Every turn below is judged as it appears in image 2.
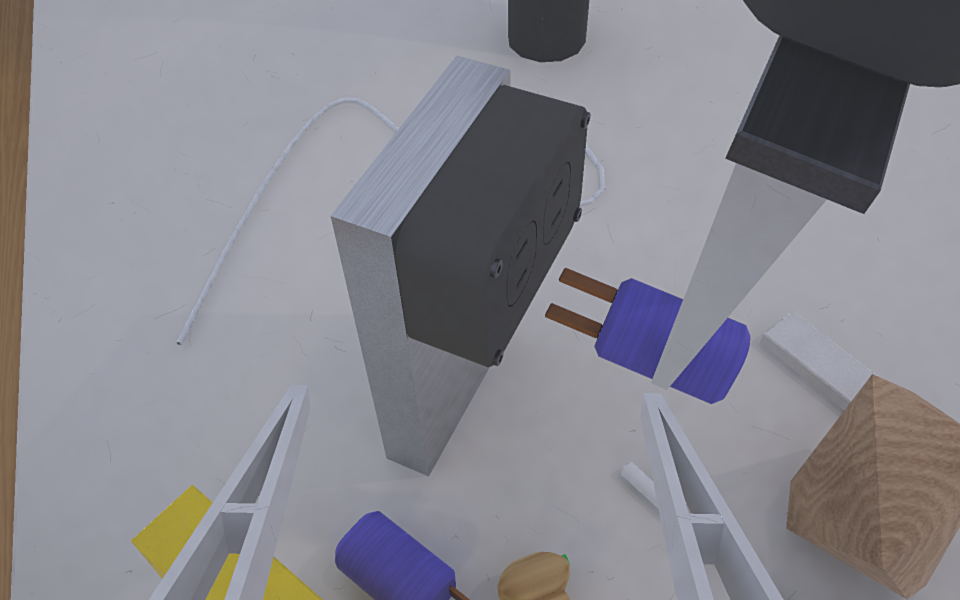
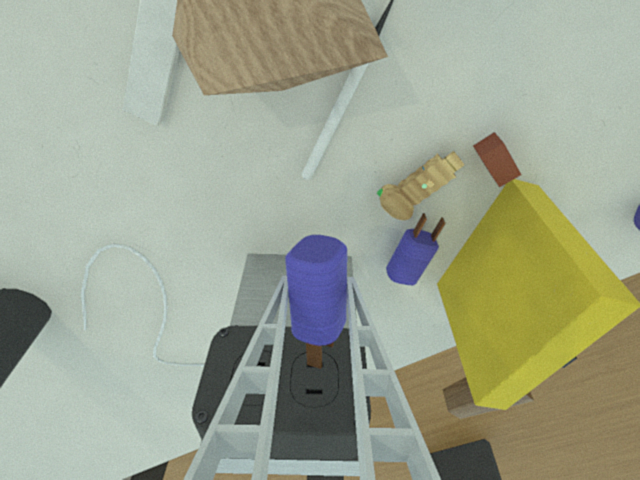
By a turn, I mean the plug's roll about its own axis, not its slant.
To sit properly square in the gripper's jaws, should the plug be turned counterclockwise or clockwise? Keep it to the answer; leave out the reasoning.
counterclockwise
